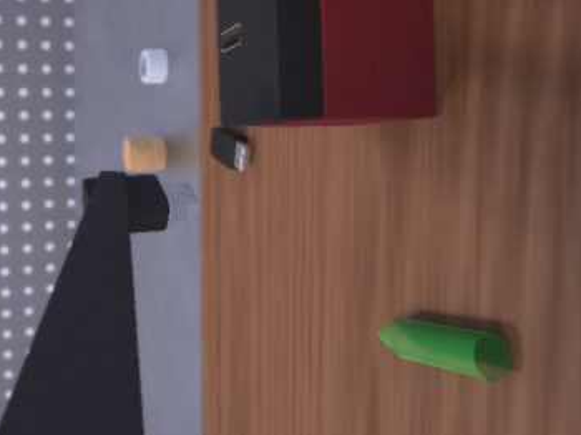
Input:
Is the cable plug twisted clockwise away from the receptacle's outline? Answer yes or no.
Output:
Yes

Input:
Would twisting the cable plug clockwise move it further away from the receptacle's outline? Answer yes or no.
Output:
Yes

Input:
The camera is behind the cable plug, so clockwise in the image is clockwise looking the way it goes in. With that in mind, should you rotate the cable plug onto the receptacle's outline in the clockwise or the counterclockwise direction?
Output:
Rotate it in the counterclockwise direction.

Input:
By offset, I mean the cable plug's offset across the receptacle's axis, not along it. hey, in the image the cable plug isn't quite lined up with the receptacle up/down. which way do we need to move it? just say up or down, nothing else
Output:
up

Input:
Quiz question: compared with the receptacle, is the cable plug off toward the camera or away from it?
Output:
Toward it

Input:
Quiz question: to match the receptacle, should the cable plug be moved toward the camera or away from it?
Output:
Away from it
